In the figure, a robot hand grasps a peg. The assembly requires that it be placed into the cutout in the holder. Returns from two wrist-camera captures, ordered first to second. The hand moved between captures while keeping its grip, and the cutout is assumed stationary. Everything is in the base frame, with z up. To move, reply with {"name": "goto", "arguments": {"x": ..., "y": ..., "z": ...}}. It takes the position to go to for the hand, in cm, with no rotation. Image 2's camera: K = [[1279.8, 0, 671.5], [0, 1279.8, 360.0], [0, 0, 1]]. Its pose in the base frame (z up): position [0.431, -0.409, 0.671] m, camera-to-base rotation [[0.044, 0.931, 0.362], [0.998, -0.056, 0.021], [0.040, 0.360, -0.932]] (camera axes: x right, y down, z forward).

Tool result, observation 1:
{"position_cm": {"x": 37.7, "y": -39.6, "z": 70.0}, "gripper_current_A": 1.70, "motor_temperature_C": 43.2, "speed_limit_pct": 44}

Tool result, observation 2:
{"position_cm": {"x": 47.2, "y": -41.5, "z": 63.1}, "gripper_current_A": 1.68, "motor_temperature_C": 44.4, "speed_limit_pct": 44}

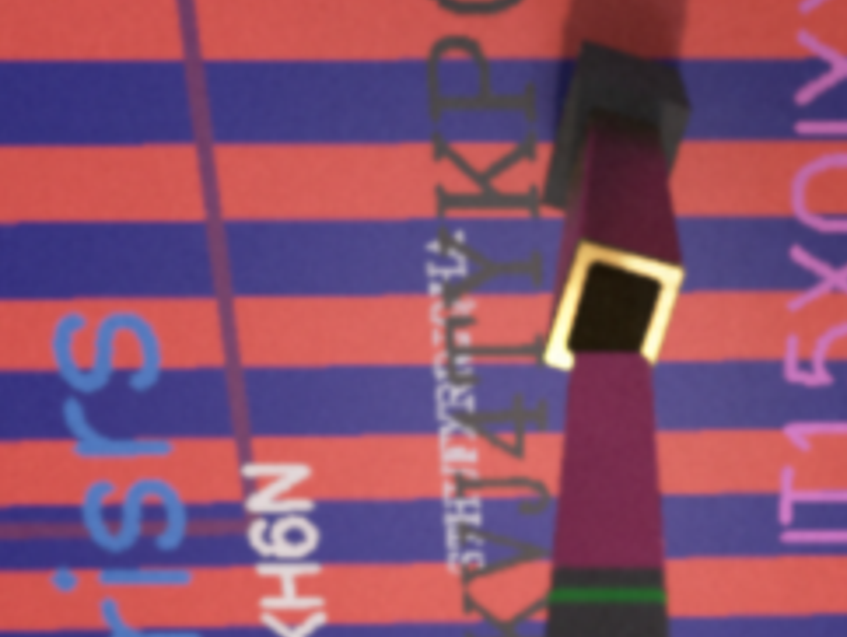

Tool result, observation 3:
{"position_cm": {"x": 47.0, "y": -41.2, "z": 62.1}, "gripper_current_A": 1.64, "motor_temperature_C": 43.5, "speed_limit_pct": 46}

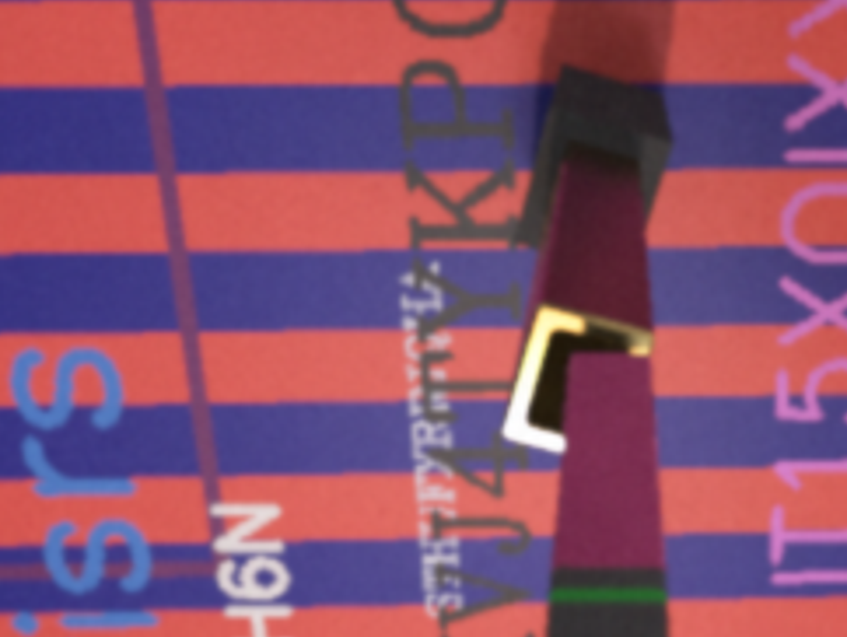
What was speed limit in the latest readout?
46%
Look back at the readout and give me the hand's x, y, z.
{"x": 47.0, "y": -41.2, "z": 62.1}
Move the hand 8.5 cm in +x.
{"name": "goto", "arguments": {"x": 55.5, "y": -41.2, "z": 62.1}}
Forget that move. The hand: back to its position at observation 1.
{"name": "goto", "arguments": {"x": 37.7, "y": -39.6, "z": 70.0}}
